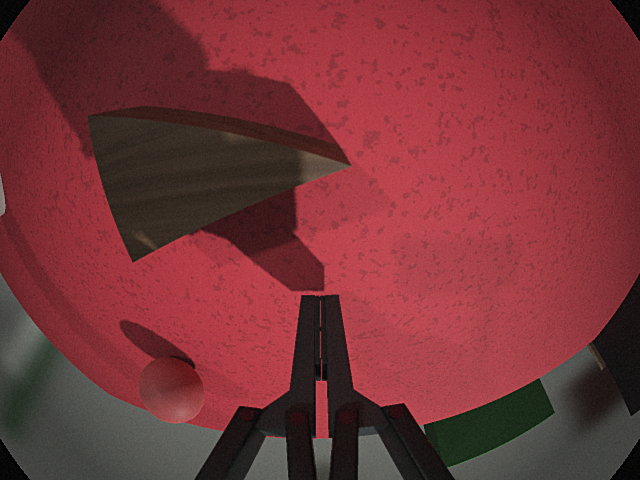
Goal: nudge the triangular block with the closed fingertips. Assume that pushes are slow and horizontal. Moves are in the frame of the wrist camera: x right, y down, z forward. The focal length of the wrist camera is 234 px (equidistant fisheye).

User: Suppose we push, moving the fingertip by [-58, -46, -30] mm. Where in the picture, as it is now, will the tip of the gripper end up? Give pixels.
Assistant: [171, 201]

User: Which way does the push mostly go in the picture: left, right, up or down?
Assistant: left

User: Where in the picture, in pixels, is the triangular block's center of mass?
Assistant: [185, 167]

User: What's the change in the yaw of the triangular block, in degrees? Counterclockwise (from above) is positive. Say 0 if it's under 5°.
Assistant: -26

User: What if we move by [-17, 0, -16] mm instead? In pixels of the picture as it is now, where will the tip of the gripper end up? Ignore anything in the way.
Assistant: [279, 317]

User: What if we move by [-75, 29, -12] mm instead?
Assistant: [175, 356]

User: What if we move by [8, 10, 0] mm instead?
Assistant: [336, 326]

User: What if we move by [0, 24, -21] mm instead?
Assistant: [320, 374]

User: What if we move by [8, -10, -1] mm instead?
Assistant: [336, 286]
